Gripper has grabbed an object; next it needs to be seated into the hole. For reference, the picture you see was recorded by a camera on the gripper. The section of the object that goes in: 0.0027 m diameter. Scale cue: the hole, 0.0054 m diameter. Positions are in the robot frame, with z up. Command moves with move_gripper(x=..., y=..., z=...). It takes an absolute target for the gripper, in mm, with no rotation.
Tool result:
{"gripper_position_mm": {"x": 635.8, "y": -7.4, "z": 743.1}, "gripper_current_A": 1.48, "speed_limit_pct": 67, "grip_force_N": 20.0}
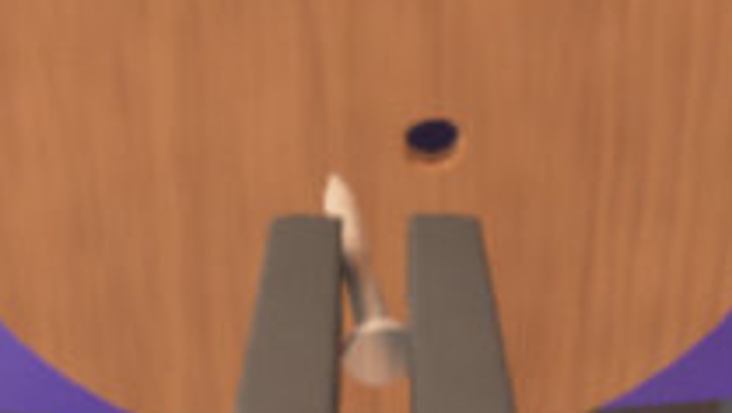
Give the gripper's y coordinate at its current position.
-7.4
